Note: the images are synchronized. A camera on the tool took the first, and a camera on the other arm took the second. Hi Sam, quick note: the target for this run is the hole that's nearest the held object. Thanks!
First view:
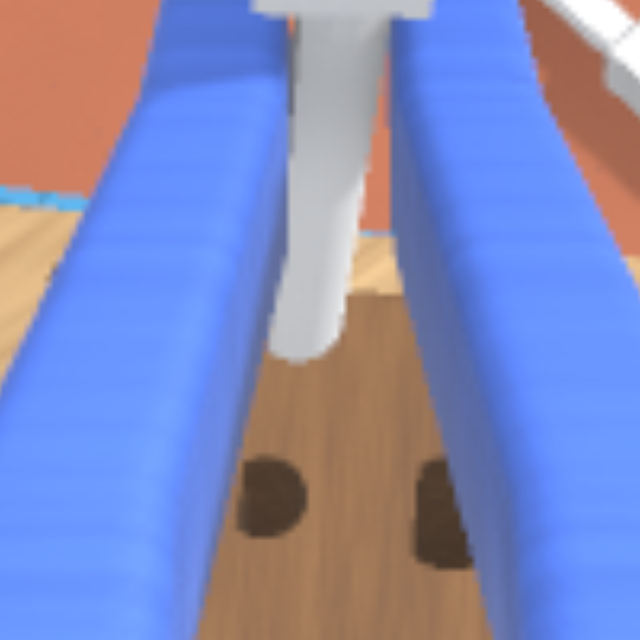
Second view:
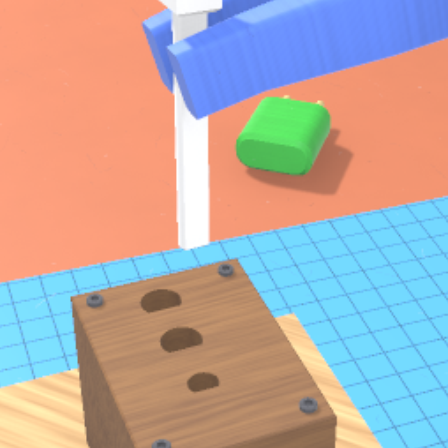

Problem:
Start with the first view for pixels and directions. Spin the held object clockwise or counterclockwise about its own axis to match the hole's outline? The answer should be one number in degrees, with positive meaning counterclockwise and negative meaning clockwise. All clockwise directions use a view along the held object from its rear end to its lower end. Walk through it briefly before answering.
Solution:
Across its lower end, its midline runs from [260, 319] to [332, 320]
Matched to the hole, that would run from [260, 315] to [332, 323]
So it's rolled about 6° counterclockwise
Final answer: -6
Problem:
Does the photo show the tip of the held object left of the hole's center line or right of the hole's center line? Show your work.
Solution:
Lower end at [296, 319], hole at [264, 496]
Gap along the axis ≈ 41.7 mm
Pushed straight in, it lands at [302, 498]
Its miss has a component of 38.4 px right
Scale that way ≈ 10.55 px/mm
Offset = 38.4 / 10.55 = 3.6 mm
Final answer: Right
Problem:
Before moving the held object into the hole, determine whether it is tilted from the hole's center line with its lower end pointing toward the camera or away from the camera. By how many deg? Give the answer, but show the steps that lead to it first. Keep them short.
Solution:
Lower end at [296, 319]
30 mm back along its center line: [315, 159]
If it were straight, that would be at [290, 144]
The difference has a component of 15.9 px toward the camera
At about 12.7 px/mm, that's 15.9 / 12.7 = 1.3 mm
Its rear end leans asin(1.3 / 30) = 2° that way, so its lower end points away from the camera
Final answer: 2 deg away
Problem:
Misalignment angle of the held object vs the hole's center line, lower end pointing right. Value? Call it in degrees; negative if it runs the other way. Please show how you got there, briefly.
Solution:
Lower end at [296, 319]
30 mm back along its center line: [315, 159]
If it were straight, that would be at [290, 144]
The difference has a component of 24.2 px right
At about 14.35 px/mm, that's 24.2 / 14.35 = 1.7 mm
Its rear end leans asin(1.7 / 30) = 3° that way, so its lower end points left
Final answer: -3
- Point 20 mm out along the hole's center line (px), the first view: [258, 418]
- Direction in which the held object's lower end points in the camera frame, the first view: [-0.07, 0.45, 0.89]
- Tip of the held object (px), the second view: [193, 244]
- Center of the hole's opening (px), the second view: [203, 382]
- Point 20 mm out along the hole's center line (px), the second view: [201, 322]
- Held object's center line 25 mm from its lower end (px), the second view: [192, 150]
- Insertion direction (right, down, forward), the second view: [-0.06, 0.82, 0.58]
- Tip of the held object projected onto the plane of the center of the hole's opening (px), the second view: [198, 374]
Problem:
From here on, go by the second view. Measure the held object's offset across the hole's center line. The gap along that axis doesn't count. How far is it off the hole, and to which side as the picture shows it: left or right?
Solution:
1.2 mm to the left
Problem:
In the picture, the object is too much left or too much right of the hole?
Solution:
Too much left
